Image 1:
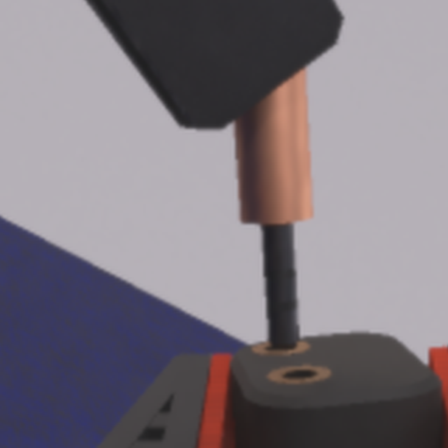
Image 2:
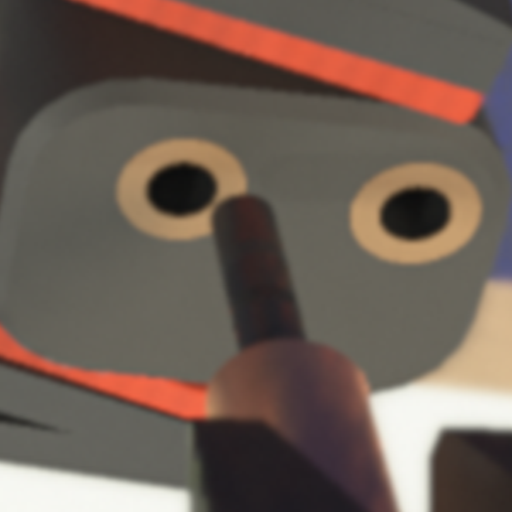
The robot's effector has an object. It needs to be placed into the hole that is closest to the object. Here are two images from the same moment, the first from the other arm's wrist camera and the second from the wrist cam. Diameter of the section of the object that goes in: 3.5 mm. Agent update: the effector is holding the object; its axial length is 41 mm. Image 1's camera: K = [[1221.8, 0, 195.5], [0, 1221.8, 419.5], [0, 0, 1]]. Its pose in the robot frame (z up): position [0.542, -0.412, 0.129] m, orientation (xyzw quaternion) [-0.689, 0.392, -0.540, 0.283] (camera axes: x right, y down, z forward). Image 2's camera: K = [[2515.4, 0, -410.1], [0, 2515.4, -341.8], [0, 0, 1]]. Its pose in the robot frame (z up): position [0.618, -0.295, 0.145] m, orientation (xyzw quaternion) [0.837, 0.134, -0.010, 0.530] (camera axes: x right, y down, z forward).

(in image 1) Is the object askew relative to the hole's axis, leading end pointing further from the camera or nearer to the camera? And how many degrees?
0°
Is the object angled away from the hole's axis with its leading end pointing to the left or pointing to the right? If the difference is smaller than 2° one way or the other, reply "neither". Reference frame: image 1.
neither
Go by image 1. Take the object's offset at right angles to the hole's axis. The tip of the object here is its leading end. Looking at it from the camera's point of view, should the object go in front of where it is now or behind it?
front
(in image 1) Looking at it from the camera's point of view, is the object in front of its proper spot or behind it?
behind
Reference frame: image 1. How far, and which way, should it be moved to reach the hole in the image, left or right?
1.5 mm right
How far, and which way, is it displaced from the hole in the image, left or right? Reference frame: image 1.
1.5 mm left
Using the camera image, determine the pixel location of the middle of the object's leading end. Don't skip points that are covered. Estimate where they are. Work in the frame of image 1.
(284, 345)
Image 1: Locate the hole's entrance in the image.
(299, 374)
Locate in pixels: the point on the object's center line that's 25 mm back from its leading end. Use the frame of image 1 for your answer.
(270, 113)
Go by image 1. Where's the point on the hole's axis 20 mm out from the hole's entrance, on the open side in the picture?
(289, 190)
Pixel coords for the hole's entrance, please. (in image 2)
(181, 189)
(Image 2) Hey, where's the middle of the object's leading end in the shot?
(240, 212)
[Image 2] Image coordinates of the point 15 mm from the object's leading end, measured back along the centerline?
(289, 414)
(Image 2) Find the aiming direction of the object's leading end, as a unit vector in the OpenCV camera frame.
[0.07, -0.47, 0.88]
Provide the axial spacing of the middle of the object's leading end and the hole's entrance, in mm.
2.8 mm
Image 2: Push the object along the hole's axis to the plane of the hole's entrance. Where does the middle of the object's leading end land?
(232, 178)
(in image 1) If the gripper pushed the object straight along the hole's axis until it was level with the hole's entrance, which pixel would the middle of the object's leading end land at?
(285, 369)
